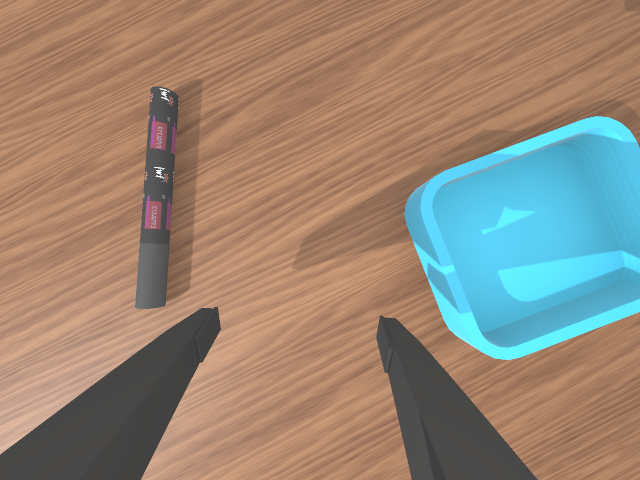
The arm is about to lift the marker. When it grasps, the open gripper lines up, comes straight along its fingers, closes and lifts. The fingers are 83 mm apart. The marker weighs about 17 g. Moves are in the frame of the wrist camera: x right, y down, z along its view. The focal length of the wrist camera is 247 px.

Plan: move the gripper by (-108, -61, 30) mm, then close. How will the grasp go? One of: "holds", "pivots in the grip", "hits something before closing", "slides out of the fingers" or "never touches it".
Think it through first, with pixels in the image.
Open fingertips: (71, 209) and (199, 216)
Their height above the table: 10 mm
Way in: clear.
The fingers overlap it by 10 mm from their tips.
Width at the pads: 15 mm
Once gripped, the pads press on it about 10° from head-on.
Weight: about 17 g
Center of mass: (158, 198)
The pads can hold that.
Answer: holds

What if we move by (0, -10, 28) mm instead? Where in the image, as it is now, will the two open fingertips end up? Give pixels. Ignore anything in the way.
(237, 288) and (367, 295)

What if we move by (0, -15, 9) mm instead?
(226, 286) and (374, 294)

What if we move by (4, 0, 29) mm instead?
(243, 303) and (373, 310)

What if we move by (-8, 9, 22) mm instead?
(222, 321) and (356, 328)

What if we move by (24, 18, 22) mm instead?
(273, 336) and (409, 343)

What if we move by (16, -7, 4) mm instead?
(253, 302) and (405, 310)
